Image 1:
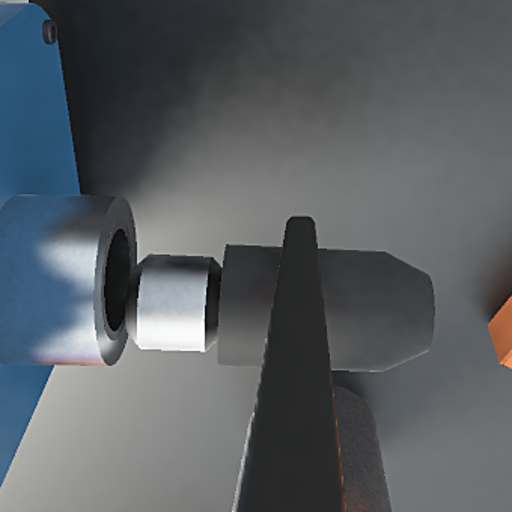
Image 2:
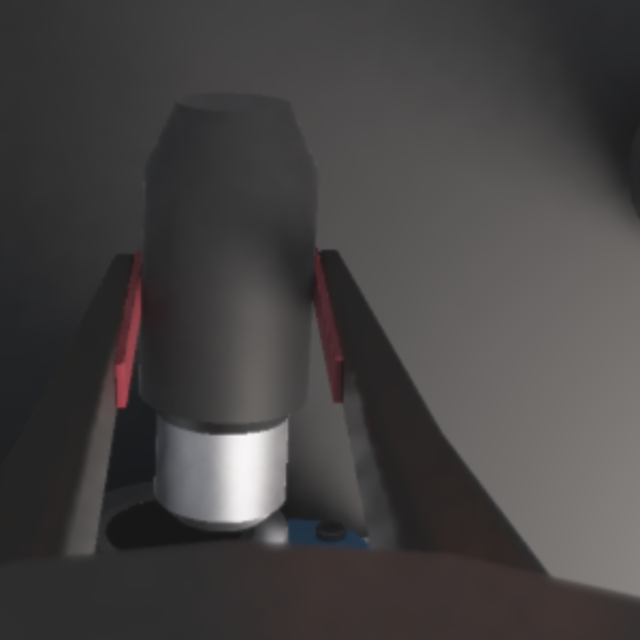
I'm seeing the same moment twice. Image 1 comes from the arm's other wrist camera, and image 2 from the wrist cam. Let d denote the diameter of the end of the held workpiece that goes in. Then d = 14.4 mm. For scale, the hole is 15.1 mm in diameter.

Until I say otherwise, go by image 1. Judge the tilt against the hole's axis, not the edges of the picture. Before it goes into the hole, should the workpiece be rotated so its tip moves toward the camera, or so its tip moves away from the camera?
It should be rotated so its tip moves away from the camera.
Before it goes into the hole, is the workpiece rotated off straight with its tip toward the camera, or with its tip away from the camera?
It's rotated with its tip toward the camera.
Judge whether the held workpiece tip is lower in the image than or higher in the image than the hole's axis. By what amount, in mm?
3.1 mm lower
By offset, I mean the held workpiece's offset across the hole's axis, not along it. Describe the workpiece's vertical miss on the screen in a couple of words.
Too far down
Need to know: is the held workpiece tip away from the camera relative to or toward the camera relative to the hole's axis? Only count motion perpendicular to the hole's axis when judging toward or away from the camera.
away
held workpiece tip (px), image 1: (131, 300)
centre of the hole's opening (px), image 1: (117, 279)
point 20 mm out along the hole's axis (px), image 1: (252, 281)
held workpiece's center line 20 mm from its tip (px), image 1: (261, 305)
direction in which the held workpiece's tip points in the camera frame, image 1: [-1.00, -0.05, -0.05]
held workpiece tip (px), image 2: (219, 511)
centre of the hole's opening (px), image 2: (174, 528)
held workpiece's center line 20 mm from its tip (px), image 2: (225, 338)
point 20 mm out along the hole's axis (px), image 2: (169, 356)
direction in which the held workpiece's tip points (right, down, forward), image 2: [-0.03, 0.98, 0.21]
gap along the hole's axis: 1.3 mm
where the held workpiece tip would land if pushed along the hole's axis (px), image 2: (219, 522)
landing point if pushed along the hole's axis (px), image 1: (123, 300)
